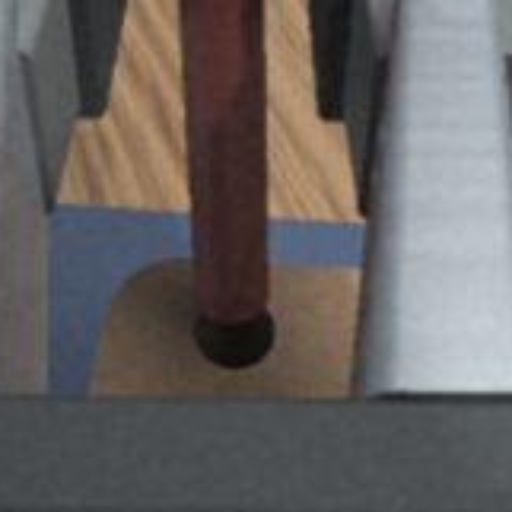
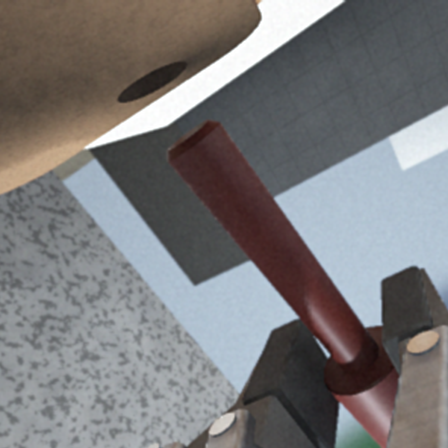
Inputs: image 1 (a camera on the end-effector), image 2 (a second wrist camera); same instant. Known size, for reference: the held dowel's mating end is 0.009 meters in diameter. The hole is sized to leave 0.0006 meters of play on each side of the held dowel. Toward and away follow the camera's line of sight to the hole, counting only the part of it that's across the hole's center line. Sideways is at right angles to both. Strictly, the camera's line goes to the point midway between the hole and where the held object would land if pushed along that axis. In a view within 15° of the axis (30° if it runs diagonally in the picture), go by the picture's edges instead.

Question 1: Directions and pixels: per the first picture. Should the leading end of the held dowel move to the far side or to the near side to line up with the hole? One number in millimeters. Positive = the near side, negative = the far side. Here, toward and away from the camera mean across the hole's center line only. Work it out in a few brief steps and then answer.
The first picture: tip at (232, 300), hole at (234, 330)
The second picture: tip at (188, 134), hole at (153, 82)
Let g be the gap along the axis, d the offset away from the first picture's camera, and s the offset to the right in the first picture
s ≈ -0.3 mm
In the first picture it looks 3.3 mm out along the axis: 0.54 g + 0.84 d = 3.3
In the second picture it looks 6.5 mm out along the axis: 0.98 g + 0.17 d + 0.07 s = 6.5
Solving: g = 6.7 mm, d = -0.4 mm
Answer: -0.4
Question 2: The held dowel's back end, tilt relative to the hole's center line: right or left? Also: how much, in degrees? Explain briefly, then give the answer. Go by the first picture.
Tip at (232, 300)
30 mm back along its center line: (224, 83)
If it were straight, that would be at (234, 117)
The difference has a component of 10.2 px left
At about 9.63 px/mm, that's 10.2 / 9.63 = 1.1 mm
Its back end leans asin(1.1 / 30) = 2° that way, so its tip points right
Answer: 2° left
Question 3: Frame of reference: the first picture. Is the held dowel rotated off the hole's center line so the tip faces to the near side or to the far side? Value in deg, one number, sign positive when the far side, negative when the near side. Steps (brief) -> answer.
If it were straight, the held dowel would be seen about 35° from end-on
It's seen about 46° from end-on
Its back end leans 46 - 35 = 11° to the far side, so its tip points to the near side
Answer: -11
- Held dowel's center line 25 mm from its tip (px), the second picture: (295, 273)
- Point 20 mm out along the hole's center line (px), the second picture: (244, 224)
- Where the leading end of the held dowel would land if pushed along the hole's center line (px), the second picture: (153, 81)
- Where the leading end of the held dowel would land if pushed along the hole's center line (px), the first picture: (232, 333)
